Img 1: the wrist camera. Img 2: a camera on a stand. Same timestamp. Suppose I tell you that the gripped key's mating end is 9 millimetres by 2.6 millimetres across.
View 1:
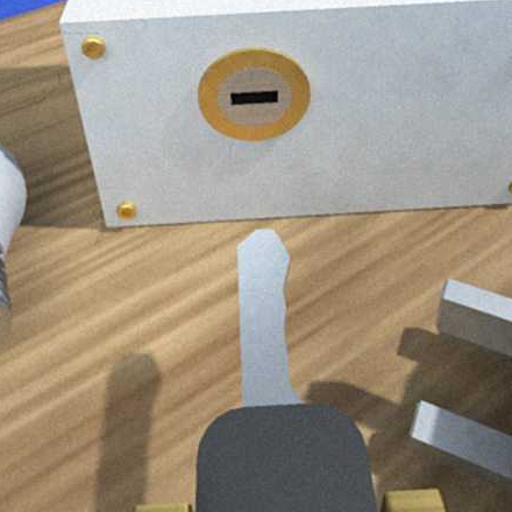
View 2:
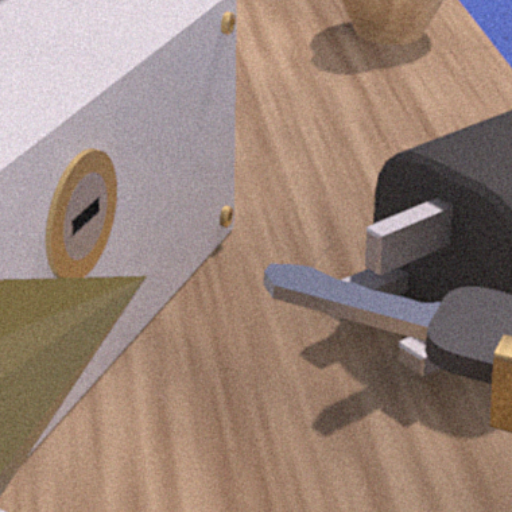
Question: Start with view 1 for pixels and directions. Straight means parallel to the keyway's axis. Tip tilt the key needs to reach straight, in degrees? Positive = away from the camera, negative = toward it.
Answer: +2.5°
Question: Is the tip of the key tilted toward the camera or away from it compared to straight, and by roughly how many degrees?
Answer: Toward the camera, 2.5°
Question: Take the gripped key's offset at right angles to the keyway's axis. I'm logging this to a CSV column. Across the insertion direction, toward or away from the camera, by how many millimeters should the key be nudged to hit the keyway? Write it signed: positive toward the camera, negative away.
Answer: 3.1
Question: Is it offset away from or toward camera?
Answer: Away
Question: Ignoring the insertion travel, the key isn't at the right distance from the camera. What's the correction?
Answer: Bring it closer to the camera.
